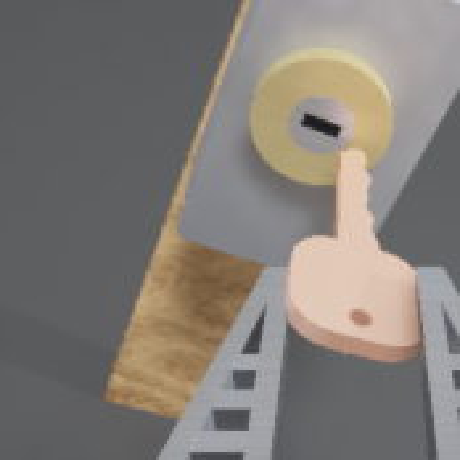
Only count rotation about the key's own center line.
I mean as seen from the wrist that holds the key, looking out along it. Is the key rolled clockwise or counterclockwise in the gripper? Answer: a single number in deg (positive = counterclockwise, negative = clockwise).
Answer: -19
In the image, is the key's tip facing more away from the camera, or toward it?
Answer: away
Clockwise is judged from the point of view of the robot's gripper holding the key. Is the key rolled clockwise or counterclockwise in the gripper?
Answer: clockwise
